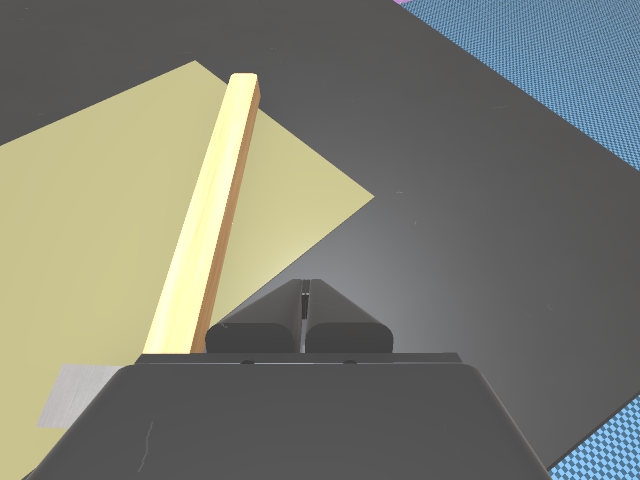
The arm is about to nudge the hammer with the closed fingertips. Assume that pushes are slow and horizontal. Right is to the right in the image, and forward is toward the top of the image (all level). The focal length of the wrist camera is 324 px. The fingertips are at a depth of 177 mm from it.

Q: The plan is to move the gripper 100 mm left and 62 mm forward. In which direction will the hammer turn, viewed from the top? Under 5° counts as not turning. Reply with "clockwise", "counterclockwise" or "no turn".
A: counterclockwise
